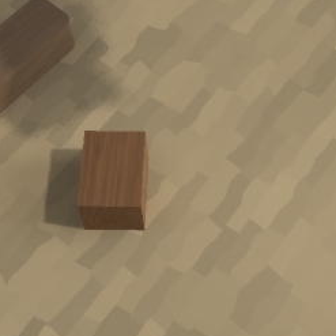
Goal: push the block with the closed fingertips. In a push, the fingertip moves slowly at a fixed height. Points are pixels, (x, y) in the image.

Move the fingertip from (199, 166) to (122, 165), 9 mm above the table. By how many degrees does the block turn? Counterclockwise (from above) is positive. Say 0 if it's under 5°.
41
